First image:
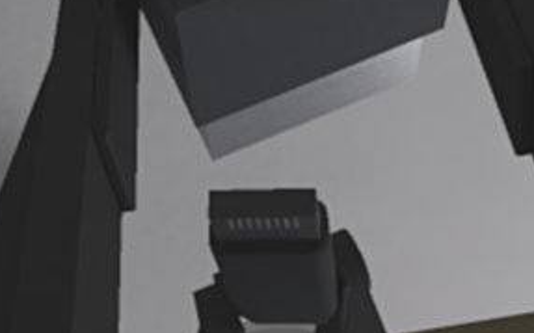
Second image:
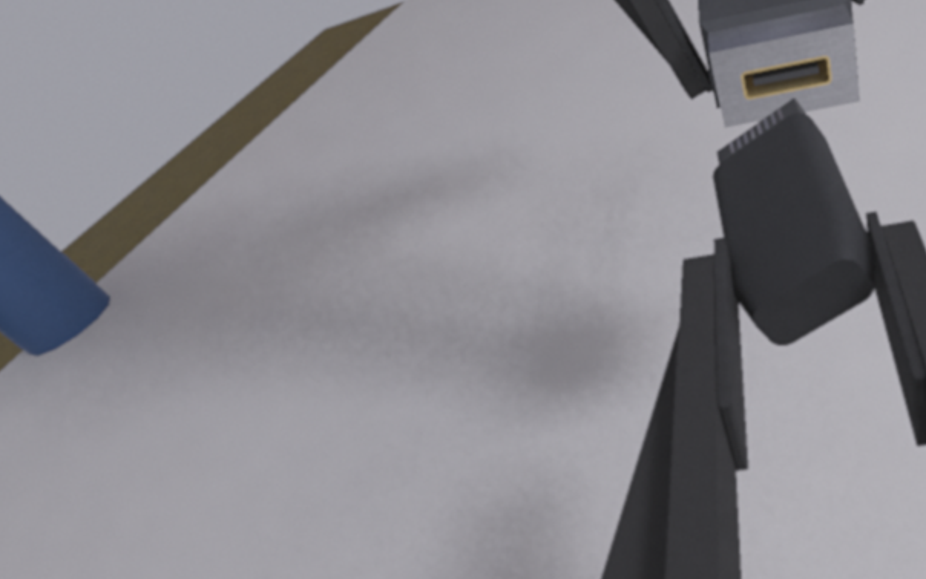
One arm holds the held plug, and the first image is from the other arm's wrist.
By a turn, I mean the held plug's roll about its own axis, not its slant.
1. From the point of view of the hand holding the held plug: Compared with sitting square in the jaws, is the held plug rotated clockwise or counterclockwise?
Counterclockwise
